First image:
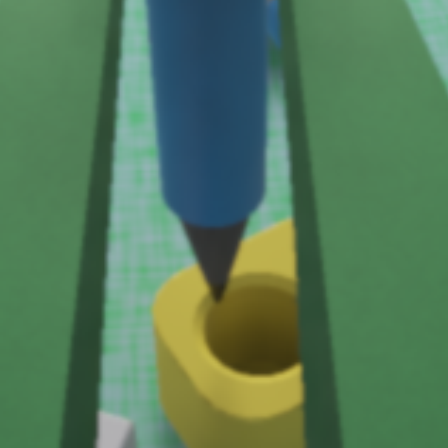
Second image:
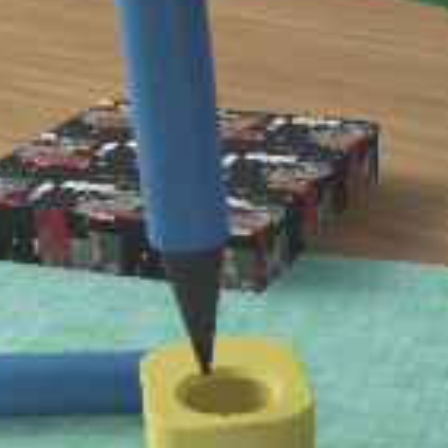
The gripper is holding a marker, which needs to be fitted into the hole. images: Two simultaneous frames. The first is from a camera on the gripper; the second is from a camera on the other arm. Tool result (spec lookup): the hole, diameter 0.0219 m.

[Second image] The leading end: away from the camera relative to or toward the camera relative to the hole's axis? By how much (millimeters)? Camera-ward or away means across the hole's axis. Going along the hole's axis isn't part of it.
6.7 mm toward
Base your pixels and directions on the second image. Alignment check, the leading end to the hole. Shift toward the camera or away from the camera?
Away
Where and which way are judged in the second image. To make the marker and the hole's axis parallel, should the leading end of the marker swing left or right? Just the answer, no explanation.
Left
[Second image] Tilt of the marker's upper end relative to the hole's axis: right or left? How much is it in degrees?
2.7° left
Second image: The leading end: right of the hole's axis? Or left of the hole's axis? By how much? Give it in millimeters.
4.9 mm left
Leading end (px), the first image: (217, 299)
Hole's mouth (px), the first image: (259, 324)
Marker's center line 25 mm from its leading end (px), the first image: (214, 217)
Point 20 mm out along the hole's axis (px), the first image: (263, 268)
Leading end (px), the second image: (206, 375)
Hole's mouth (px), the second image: (228, 390)
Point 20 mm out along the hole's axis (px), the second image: (224, 311)
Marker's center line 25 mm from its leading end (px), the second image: (194, 272)
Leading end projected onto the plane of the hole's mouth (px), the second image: (208, 404)
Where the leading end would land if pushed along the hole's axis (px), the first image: (217, 319)
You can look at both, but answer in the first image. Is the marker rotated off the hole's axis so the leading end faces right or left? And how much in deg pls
1.3° right
